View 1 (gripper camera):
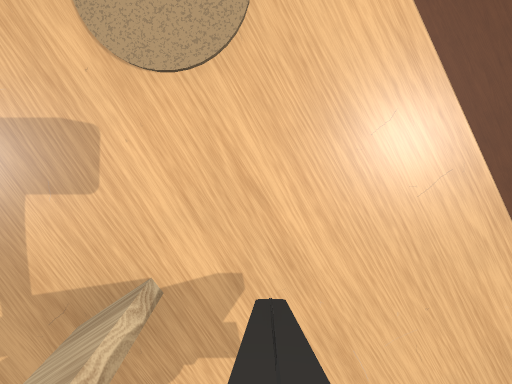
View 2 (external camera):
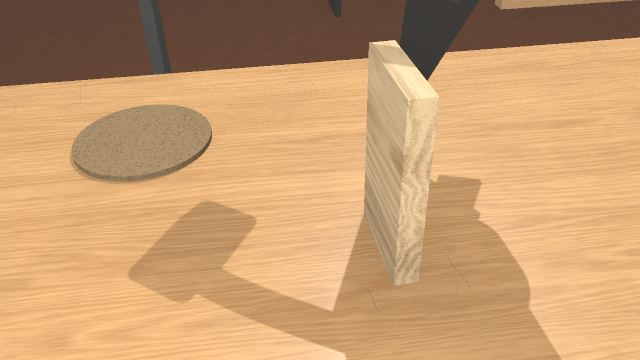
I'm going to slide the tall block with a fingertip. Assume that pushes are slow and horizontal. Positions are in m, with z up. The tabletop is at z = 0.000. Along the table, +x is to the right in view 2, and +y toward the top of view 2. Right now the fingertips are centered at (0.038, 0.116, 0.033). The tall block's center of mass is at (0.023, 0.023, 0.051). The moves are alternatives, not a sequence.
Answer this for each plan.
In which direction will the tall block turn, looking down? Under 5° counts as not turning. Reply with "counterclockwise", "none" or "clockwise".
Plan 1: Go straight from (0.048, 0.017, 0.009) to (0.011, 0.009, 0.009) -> clockwise
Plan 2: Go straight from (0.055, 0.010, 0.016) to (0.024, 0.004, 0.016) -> clockwise
